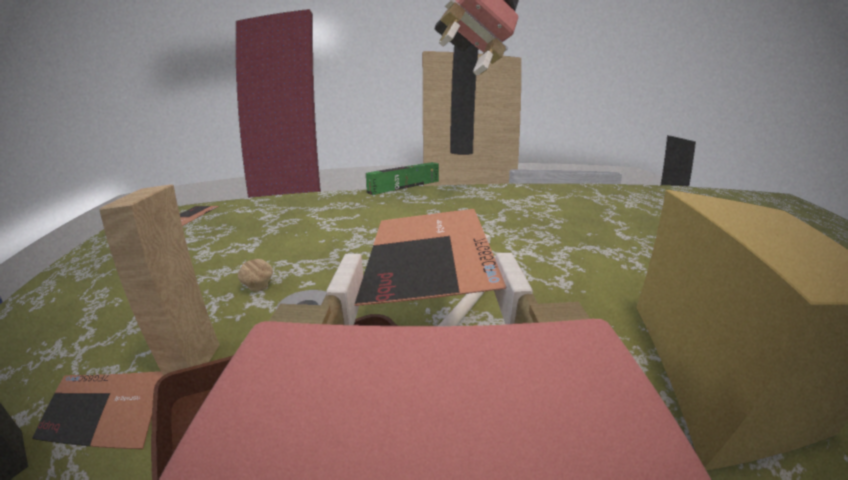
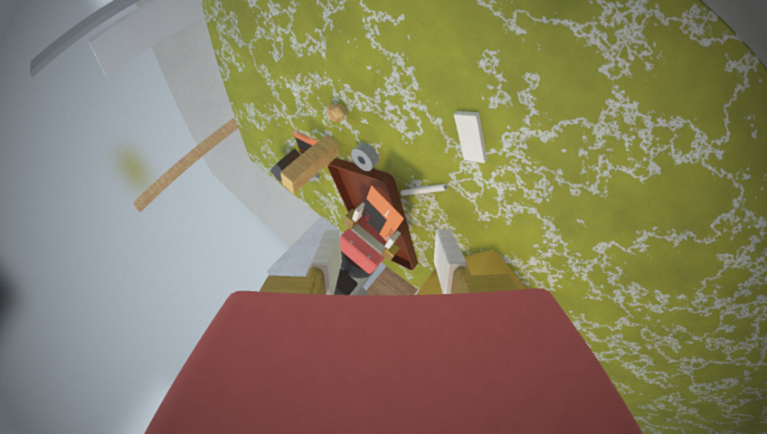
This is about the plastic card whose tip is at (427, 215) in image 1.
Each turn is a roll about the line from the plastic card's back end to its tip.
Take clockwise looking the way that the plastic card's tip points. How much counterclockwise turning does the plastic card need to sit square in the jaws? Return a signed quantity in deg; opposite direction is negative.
-7
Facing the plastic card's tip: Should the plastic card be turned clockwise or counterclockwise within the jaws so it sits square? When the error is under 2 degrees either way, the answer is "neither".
counterclockwise
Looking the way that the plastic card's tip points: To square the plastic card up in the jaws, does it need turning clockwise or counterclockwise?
clockwise
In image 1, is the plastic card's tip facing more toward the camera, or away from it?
away
